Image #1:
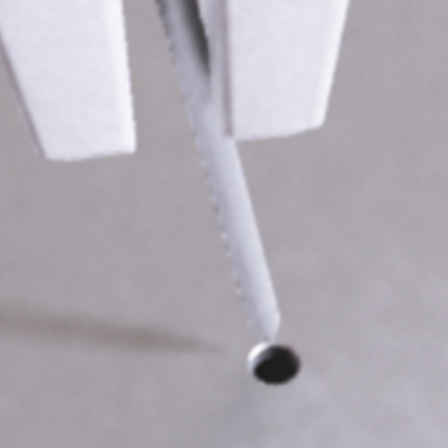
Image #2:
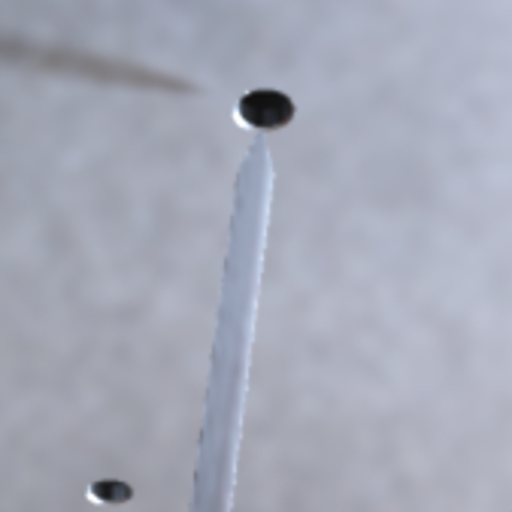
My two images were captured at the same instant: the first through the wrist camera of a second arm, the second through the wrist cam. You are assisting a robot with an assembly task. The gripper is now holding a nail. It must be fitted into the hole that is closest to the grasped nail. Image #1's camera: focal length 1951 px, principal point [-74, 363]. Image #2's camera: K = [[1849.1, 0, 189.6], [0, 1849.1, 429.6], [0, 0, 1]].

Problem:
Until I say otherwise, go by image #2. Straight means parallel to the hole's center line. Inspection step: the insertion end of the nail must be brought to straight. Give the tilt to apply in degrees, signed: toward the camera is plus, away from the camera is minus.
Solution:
-2°

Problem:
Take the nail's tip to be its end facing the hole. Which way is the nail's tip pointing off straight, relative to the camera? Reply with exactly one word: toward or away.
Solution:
toward

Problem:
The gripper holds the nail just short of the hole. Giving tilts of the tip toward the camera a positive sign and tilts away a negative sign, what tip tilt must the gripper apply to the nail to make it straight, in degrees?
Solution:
-2°

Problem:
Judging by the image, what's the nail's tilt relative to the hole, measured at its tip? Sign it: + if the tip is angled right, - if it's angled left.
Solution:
8°
